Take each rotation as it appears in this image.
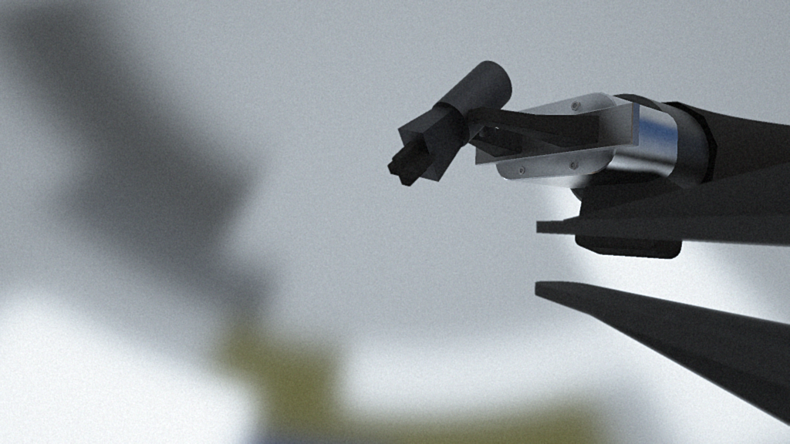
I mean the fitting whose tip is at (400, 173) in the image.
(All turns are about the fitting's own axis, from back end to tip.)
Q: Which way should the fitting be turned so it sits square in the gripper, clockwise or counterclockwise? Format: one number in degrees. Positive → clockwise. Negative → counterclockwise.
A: -20
